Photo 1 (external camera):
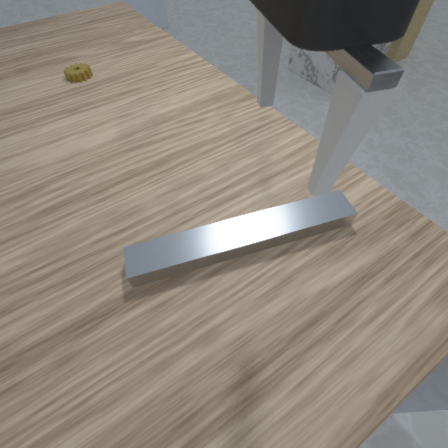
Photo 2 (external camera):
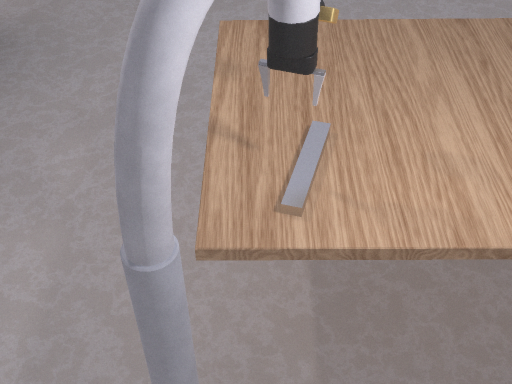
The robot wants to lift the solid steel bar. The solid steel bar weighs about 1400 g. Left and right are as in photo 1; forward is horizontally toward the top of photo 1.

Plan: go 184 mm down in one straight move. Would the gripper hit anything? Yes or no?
Yes
